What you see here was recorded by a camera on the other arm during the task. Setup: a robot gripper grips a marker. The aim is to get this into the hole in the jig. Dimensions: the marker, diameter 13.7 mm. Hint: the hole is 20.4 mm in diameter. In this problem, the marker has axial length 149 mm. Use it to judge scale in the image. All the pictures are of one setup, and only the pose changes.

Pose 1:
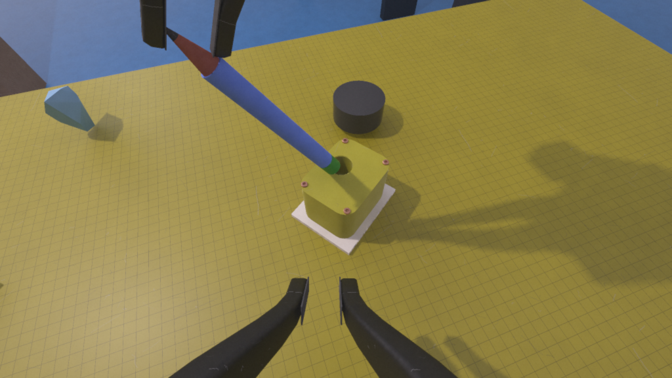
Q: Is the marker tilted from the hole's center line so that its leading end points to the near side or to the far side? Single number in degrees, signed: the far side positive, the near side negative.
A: 10
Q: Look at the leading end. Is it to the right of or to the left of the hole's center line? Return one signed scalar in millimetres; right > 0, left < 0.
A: -6
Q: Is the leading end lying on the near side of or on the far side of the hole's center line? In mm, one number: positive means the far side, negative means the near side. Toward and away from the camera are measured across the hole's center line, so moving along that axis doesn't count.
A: -6
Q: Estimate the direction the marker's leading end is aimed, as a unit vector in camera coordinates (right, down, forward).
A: [0.49, 0.33, 0.81]

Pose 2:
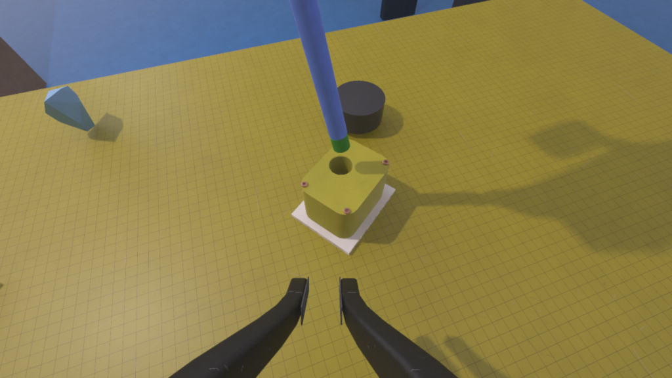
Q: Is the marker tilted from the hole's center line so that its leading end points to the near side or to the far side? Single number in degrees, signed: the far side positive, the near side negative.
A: -3
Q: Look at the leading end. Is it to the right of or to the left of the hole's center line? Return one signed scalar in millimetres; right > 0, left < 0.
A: 0
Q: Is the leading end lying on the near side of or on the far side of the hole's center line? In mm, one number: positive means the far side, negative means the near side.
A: -2
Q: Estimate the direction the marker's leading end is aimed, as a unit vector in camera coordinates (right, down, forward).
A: [0.20, 0.57, 0.80]

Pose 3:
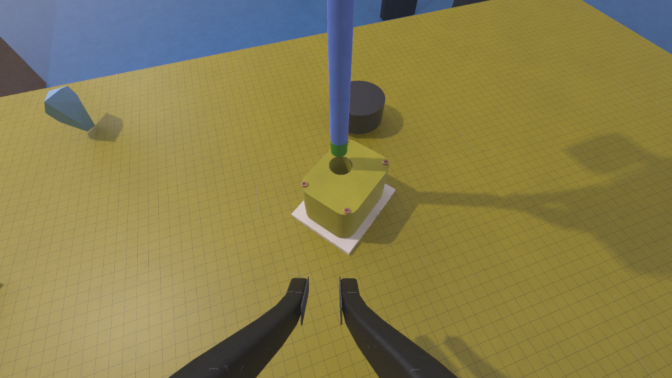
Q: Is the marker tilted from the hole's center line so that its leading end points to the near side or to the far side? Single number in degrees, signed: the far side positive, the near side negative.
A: 0
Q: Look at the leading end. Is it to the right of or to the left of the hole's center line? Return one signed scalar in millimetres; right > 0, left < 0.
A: -2
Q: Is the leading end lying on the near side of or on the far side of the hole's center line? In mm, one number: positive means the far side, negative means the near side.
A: 2
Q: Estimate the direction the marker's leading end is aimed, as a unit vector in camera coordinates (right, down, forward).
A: [0.01, 0.53, 0.85]

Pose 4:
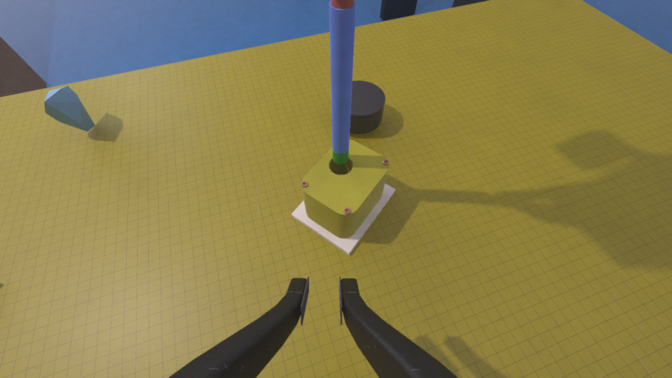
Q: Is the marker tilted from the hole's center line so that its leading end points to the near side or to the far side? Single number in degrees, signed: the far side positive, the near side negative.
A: 0
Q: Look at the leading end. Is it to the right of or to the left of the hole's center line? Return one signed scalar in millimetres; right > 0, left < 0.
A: -1
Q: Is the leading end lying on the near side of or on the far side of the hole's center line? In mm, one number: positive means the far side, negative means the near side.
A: 5
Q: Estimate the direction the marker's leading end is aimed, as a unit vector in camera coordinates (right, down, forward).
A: [0.01, 0.53, 0.85]

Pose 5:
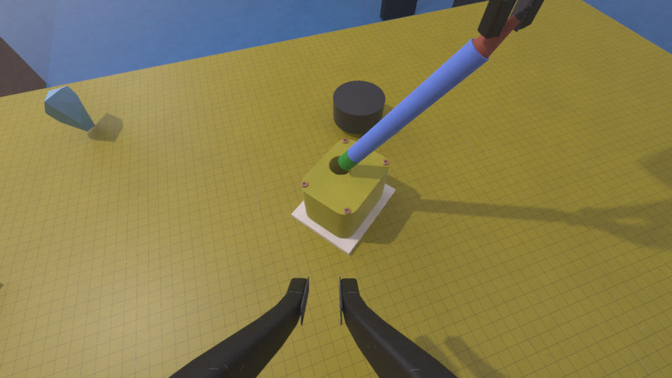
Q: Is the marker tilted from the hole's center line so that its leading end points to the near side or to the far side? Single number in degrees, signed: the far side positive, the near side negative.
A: 3
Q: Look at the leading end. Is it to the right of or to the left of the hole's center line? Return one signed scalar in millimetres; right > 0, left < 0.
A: 3
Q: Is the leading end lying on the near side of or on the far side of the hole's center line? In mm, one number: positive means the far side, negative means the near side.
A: -5
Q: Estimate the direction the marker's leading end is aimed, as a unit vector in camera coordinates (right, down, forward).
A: [-0.53, 0.39, 0.75]

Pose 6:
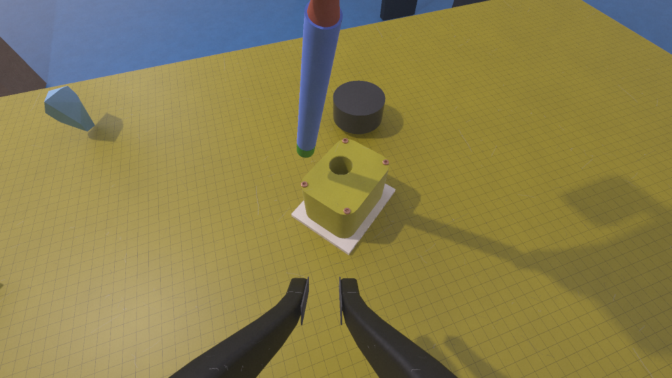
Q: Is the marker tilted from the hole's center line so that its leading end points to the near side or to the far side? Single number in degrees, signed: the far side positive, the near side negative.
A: 18
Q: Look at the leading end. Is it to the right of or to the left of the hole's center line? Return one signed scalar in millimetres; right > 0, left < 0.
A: -28
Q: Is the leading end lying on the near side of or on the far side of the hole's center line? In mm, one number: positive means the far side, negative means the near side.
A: -6
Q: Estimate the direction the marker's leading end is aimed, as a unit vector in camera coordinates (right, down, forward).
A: [-0.14, 0.25, 0.96]

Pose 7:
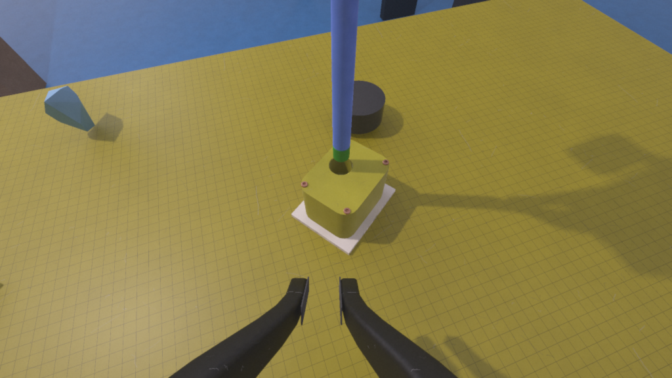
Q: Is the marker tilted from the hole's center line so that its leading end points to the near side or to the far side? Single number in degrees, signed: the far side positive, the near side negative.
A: 0
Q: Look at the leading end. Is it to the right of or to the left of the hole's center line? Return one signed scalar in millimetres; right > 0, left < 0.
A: 0
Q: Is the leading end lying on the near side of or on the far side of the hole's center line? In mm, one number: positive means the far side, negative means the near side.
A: 0
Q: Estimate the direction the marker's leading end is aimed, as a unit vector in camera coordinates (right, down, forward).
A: [0.01, 0.53, 0.85]

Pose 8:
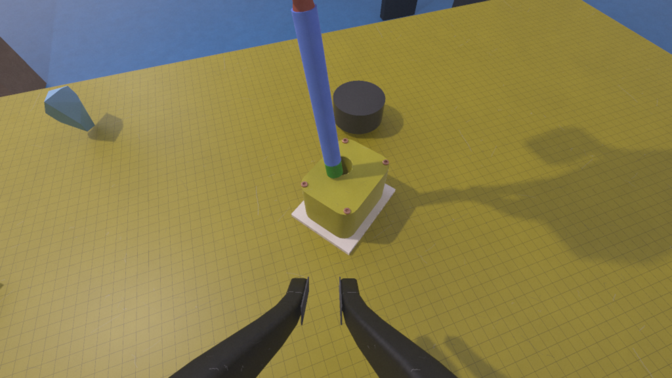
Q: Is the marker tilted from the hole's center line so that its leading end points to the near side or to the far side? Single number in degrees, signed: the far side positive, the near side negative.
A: -8
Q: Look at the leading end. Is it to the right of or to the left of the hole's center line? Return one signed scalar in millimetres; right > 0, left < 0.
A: -5
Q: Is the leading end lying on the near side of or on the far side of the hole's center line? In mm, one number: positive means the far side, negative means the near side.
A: -10
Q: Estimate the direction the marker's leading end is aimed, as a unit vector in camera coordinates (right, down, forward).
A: [0.13, 0.65, 0.75]
